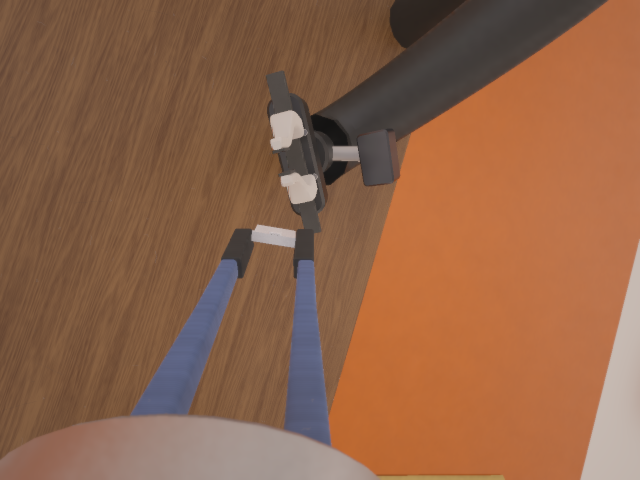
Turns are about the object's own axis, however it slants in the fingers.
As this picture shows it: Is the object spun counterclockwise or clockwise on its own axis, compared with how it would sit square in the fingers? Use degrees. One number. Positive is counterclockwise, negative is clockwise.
-10
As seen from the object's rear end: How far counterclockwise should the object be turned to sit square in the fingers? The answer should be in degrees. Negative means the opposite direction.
10
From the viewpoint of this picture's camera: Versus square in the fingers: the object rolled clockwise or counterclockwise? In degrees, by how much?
clockwise, 10°
